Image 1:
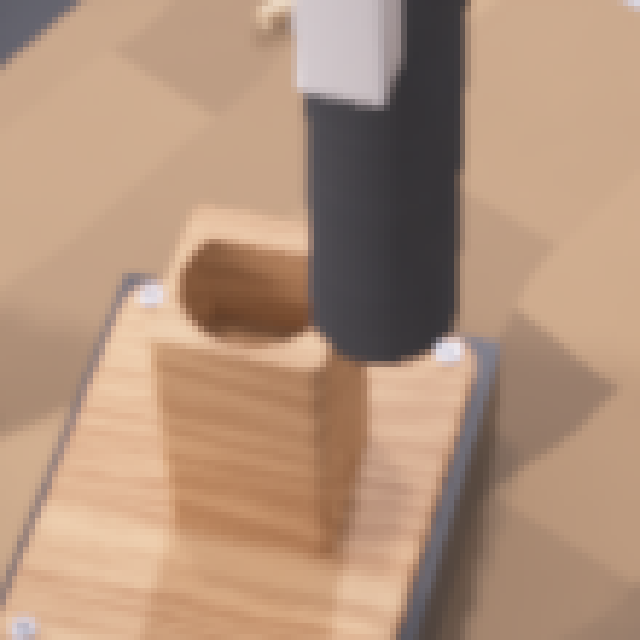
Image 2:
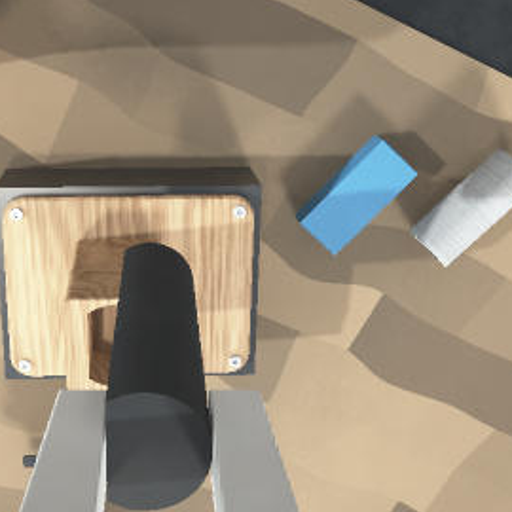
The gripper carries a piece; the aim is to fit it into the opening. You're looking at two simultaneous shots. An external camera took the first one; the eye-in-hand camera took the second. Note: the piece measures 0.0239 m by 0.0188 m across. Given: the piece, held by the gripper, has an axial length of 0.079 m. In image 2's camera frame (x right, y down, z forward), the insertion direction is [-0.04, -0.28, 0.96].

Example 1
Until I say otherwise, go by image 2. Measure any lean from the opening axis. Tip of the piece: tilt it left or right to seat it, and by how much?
Left by 2°

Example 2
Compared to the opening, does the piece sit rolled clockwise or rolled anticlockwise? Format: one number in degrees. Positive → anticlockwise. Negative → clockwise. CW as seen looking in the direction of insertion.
0

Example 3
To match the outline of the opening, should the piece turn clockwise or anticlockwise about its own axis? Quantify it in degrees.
0°

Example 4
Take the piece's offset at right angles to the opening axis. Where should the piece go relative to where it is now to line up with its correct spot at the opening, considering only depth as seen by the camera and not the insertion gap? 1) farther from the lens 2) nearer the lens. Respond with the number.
1

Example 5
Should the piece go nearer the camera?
No

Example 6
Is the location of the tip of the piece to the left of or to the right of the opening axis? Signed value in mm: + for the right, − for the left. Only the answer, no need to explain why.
+9.8

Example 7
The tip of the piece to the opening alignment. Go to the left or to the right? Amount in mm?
Left, 9.8 mm
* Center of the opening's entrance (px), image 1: [257, 285]
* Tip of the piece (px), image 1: [384, 310]
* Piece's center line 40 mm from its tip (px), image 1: [384, 128]
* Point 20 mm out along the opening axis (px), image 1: [251, 204]
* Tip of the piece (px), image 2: [150, 283]
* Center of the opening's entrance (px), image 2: [116, 346]
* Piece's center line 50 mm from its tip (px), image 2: [147, 373]
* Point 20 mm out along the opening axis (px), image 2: [115, 379]
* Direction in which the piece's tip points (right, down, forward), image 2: [0.00, -0.28, 0.96]
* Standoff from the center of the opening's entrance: 11.9 mm
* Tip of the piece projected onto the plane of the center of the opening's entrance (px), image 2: [148, 268]
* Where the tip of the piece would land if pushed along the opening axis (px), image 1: [385, 356]
